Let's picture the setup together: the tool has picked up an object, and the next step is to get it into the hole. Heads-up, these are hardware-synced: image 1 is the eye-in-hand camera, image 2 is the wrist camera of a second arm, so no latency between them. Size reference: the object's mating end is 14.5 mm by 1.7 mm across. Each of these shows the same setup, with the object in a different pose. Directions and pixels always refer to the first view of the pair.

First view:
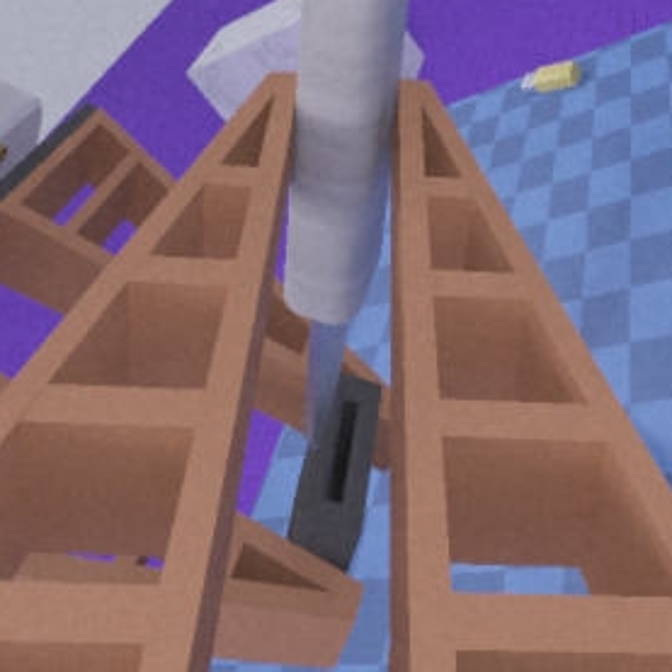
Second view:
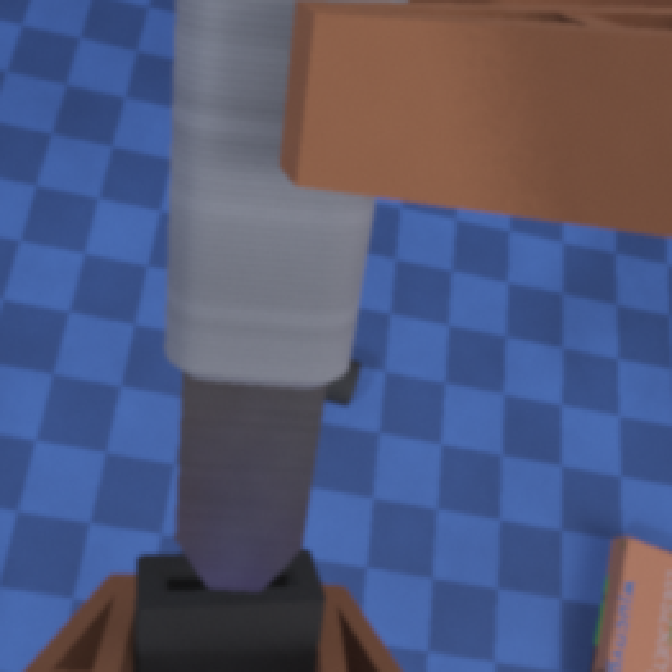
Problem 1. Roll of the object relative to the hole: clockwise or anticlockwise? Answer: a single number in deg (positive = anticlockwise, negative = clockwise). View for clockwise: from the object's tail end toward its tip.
-8.9
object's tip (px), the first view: [321, 428]
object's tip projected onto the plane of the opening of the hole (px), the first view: [318, 437]

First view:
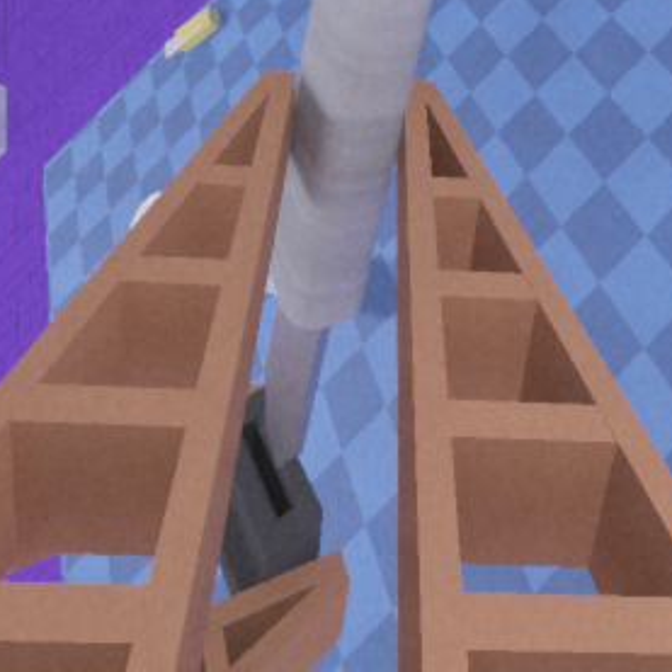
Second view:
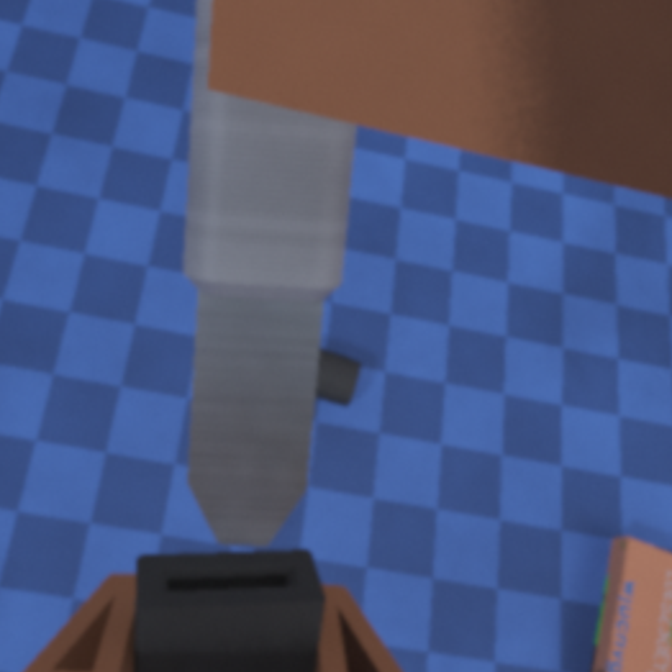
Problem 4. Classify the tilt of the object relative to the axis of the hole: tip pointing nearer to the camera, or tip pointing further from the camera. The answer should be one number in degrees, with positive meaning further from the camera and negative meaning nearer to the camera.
-2.9
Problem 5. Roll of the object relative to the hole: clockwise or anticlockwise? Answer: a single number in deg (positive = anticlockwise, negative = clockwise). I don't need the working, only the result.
-7.4
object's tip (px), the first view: [274, 448]
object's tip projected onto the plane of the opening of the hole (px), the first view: [273, 468]

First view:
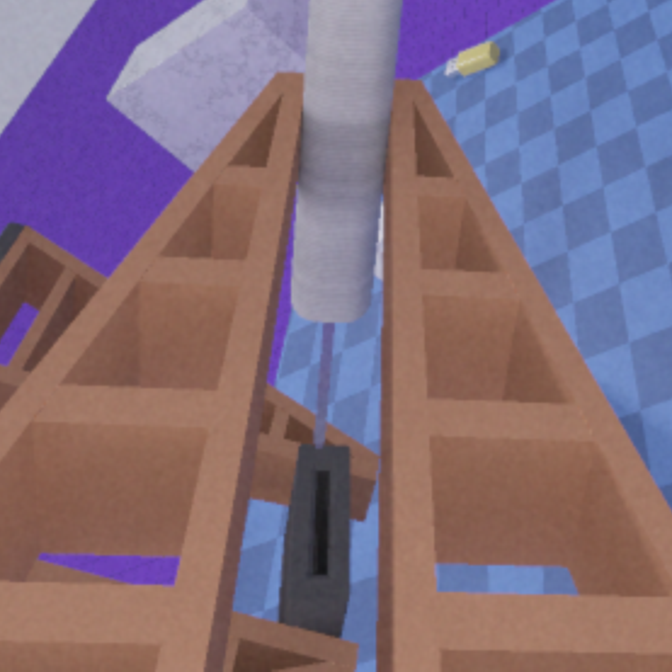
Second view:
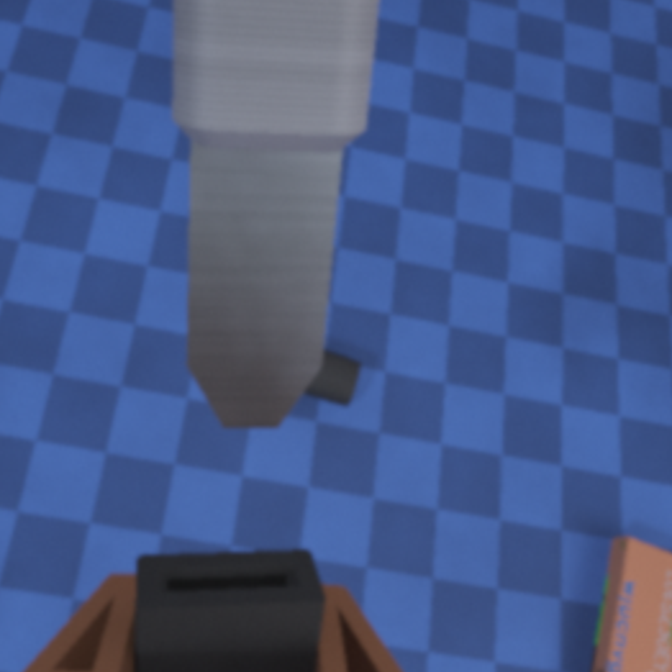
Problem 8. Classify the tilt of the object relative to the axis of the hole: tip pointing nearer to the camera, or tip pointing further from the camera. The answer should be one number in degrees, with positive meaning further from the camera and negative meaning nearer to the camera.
-1.4
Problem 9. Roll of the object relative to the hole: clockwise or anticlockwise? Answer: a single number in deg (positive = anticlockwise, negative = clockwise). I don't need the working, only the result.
-2.7
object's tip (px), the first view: [320, 428]
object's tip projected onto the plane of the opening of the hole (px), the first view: [304, 520]

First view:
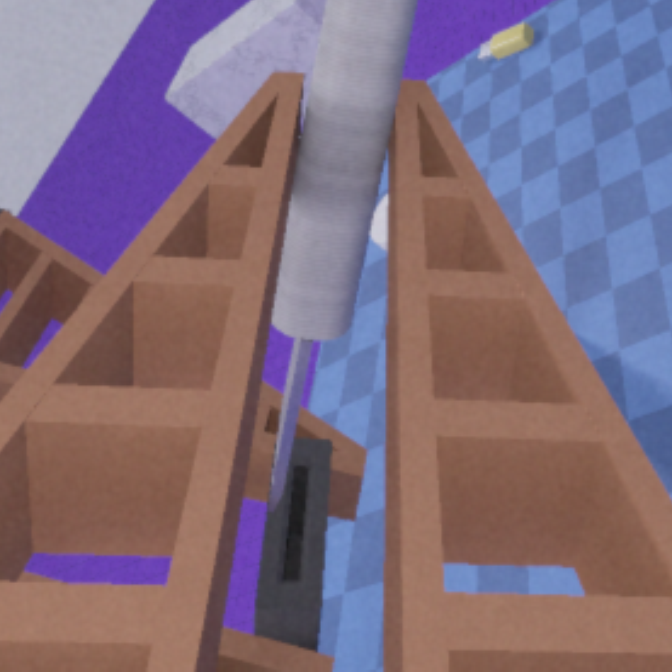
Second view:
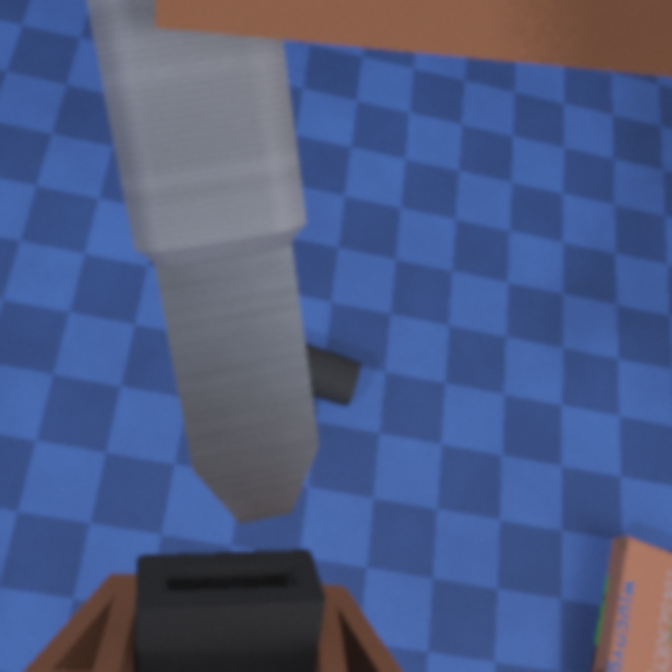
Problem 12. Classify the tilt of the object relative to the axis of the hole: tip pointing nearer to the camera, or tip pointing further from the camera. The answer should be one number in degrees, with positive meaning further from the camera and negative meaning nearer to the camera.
-11.7
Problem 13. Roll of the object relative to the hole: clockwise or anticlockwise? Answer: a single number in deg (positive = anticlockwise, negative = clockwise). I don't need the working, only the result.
-0.4
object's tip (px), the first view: [273, 491]
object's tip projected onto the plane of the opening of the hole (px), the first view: [270, 539]

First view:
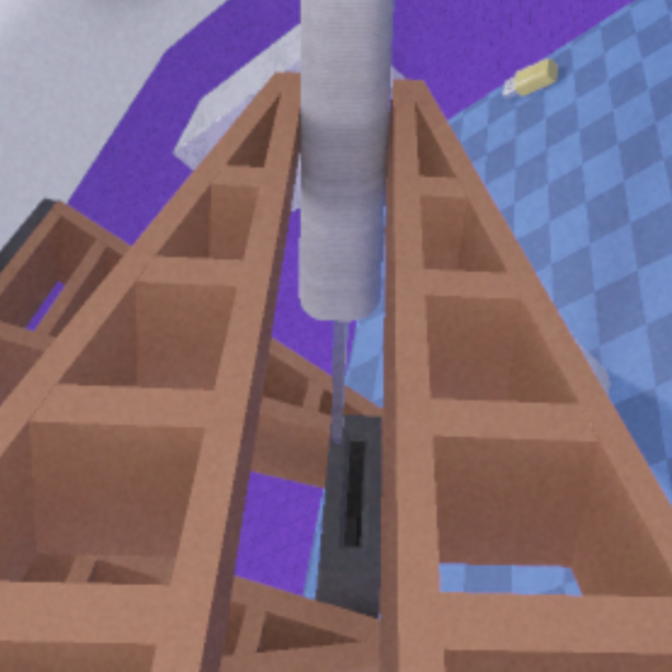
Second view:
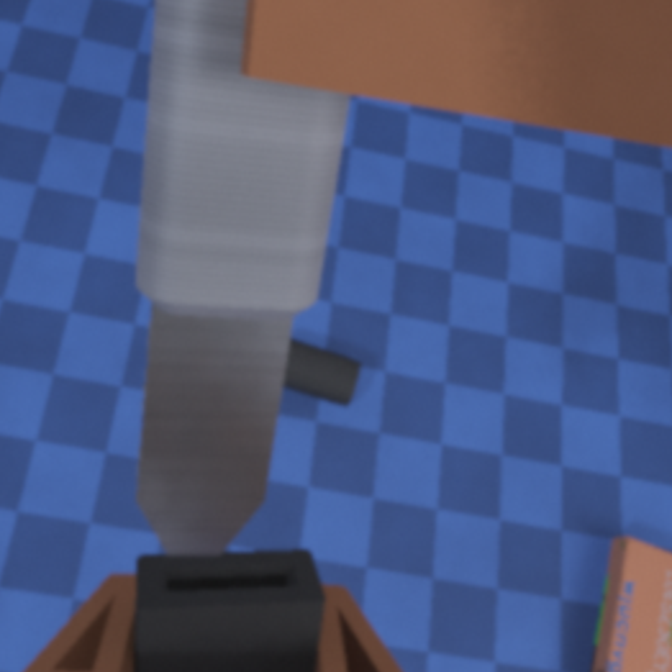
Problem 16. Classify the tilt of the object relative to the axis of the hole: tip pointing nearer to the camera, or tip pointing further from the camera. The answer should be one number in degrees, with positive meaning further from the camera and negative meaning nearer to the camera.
+2.5
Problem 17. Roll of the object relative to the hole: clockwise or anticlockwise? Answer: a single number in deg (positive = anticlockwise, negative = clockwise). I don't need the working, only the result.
+0.9
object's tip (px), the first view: [338, 423]
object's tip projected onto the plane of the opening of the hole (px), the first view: [336, 452]
